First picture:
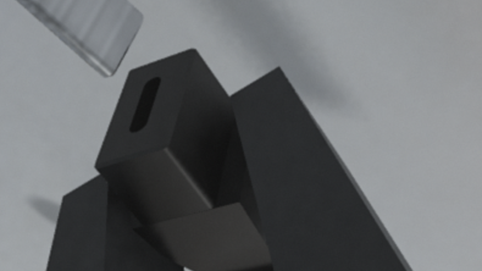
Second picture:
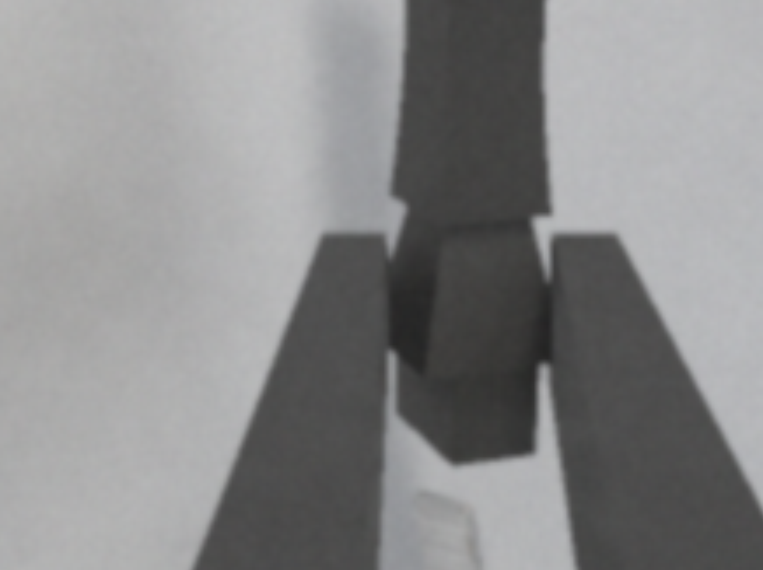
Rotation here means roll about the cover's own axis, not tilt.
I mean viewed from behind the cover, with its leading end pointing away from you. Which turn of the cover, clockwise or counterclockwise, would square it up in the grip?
Clockwise

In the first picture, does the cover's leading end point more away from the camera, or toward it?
Toward

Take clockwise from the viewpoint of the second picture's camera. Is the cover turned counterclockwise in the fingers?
Yes

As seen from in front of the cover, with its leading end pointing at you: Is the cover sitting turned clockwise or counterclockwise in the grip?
Clockwise

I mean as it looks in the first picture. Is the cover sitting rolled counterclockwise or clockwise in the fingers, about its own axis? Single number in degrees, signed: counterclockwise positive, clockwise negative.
-22
